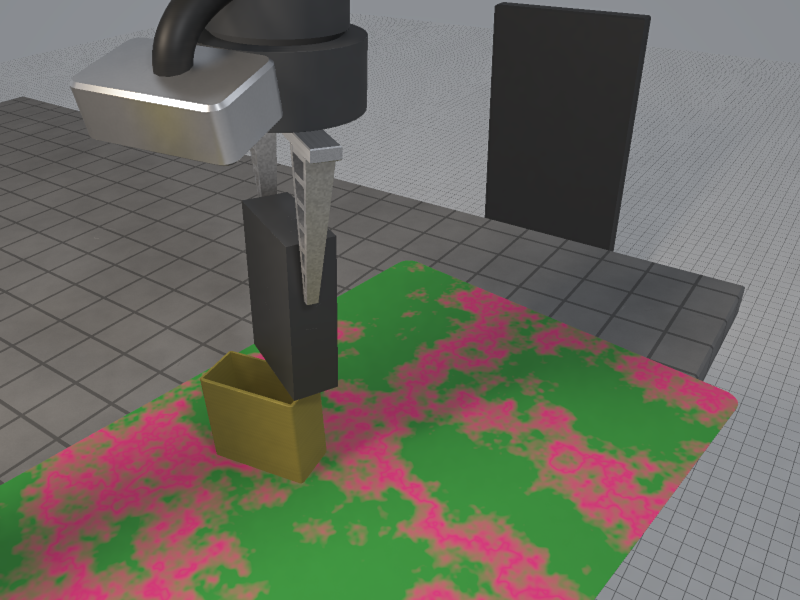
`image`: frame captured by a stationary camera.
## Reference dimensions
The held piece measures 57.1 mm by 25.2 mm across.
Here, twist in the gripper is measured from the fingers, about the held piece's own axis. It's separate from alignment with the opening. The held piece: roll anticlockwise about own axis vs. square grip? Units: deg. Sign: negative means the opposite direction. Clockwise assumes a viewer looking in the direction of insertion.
6
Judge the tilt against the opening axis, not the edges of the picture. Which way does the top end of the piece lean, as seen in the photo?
Right
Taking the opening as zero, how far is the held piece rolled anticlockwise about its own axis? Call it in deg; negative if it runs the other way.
-35
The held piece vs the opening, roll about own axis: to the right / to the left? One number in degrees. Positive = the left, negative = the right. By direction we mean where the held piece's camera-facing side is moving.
35
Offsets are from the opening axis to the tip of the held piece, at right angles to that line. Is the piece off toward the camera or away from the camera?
toward the camera
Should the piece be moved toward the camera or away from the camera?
away from the camera
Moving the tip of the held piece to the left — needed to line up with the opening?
Yes
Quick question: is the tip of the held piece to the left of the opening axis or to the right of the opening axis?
Right
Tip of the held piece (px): (294, 364)
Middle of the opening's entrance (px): (259, 376)
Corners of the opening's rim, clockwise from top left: (202, 378), (230, 352), (315, 375), (290, 404)
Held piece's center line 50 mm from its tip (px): (290, 286)
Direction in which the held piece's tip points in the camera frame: [-0.04, 0.85, 0.53]
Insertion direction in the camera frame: [0.02, 0.84, 0.54]
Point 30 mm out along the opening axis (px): (252, 333)
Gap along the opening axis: 12 mm
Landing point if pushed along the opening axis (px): (296, 381)
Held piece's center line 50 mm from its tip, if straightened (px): (284, 287)
